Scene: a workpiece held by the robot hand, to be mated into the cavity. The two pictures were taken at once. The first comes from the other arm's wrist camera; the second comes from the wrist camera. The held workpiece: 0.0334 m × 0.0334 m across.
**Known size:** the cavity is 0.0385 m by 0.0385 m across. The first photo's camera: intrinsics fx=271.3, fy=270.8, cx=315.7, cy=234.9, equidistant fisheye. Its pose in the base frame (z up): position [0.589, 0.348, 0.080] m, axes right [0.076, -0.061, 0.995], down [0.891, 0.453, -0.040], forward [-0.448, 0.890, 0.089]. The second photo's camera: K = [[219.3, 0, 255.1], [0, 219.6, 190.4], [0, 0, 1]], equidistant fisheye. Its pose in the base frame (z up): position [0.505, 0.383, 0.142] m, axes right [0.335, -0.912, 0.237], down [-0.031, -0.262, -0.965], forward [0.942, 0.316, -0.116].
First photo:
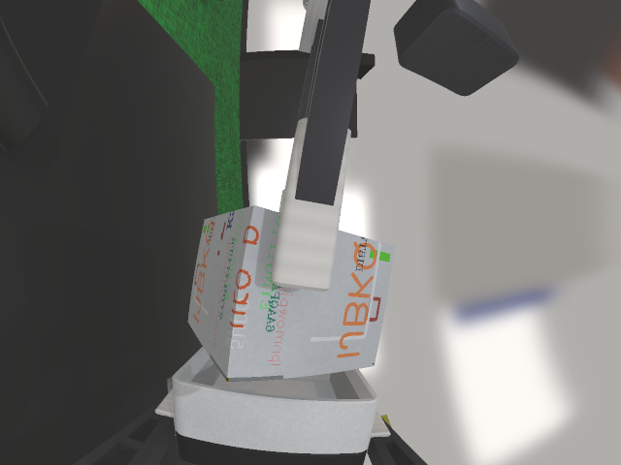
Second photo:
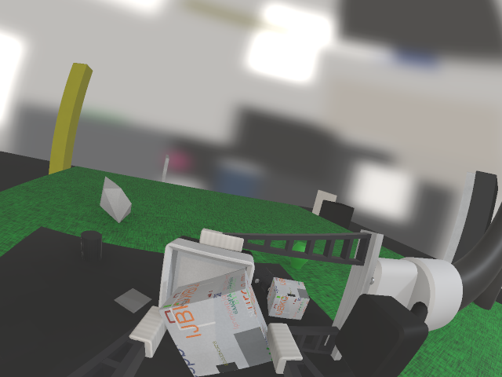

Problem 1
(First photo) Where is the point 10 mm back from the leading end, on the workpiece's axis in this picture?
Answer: (278,306)
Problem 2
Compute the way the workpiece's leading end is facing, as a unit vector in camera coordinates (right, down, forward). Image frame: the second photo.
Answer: [-0.05, 0.09, 0.99]
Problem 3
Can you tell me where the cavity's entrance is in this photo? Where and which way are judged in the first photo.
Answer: (277,360)
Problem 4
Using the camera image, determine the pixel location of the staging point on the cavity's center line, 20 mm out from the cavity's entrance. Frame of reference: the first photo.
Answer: (284,291)
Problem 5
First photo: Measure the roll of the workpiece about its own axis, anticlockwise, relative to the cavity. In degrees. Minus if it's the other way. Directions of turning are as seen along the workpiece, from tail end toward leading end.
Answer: 31
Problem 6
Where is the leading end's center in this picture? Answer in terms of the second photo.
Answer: (223,309)
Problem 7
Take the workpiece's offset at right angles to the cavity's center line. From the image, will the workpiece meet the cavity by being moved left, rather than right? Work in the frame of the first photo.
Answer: No
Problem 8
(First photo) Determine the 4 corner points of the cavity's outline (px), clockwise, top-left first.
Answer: (225,334), (334,346), (363,394), (188,376)
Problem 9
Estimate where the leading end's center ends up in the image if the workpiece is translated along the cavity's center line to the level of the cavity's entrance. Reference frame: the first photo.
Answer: (269,376)
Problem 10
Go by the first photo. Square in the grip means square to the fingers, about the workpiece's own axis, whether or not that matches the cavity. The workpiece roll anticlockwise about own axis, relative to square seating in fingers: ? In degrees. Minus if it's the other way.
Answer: 27
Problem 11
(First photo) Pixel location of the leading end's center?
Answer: (272,347)
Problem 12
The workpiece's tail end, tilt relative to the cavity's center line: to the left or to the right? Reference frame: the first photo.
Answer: right
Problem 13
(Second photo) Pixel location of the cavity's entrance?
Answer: (202,294)
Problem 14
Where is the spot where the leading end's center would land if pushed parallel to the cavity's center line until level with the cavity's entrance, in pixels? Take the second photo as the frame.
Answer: (224,302)
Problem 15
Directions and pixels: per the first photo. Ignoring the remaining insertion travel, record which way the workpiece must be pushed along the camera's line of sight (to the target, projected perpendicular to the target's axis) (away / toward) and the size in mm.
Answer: Away, 11.7 mm
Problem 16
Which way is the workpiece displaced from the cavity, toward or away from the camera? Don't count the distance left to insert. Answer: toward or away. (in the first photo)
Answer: toward
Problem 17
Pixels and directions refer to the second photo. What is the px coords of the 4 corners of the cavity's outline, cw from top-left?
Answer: (171,250), (247,268), (232,331), (163,314)
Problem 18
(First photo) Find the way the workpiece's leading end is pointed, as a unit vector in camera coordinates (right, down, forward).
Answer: [-0.16, 0.98, -0.13]
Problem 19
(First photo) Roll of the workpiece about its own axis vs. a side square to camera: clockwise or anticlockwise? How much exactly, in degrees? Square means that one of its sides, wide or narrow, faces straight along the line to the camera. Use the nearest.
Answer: anticlockwise, 30°
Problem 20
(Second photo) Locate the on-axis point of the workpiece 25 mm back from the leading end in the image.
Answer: (217,336)
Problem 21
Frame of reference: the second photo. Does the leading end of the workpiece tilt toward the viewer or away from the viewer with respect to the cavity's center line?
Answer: away
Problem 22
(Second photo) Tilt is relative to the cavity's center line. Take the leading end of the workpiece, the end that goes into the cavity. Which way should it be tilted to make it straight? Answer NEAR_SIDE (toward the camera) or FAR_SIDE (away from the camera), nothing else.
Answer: NEAR_SIDE
